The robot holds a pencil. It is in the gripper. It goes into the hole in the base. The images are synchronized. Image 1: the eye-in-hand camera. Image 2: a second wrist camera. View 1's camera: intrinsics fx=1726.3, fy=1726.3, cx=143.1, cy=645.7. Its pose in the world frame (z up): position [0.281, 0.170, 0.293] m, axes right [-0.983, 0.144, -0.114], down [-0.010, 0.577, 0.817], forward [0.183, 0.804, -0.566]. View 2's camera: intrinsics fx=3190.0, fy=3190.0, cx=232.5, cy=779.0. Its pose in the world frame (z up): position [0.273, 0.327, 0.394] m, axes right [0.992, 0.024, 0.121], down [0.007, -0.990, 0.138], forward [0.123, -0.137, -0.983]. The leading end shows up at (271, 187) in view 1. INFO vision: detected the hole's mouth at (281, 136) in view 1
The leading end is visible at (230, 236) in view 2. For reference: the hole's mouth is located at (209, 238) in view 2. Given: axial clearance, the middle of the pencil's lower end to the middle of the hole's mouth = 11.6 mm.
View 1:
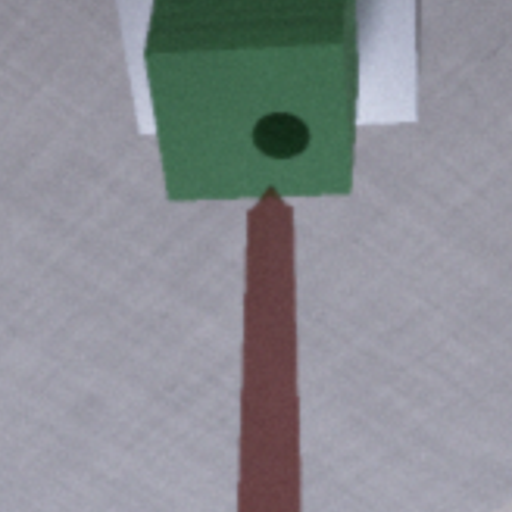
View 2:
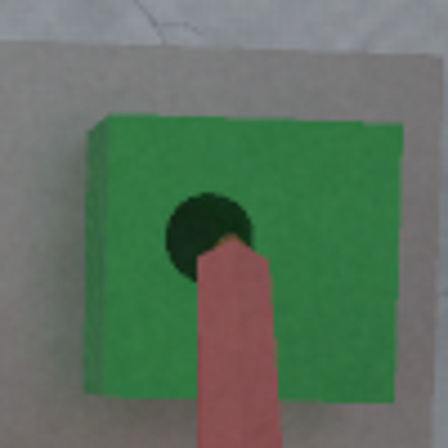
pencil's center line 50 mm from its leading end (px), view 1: (270, 337)
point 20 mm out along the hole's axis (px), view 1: (271, 227)
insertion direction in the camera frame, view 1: [0.11, -0.82, 0.57]
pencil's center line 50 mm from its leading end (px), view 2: (237, 425)
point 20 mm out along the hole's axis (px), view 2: (234, 232)
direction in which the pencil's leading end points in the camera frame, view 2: [-0.01, -0.45, 0.89]
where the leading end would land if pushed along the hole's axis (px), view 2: (216, 239)
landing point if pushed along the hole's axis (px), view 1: (276, 136)
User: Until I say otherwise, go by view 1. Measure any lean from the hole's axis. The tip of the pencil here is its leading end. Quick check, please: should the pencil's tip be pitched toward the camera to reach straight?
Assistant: Yes
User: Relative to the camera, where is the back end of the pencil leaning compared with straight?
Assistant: Toward the camera
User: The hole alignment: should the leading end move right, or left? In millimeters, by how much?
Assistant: right, 0.7 mm
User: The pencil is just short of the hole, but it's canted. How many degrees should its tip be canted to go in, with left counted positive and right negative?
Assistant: -2°
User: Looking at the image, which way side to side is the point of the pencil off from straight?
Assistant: Left
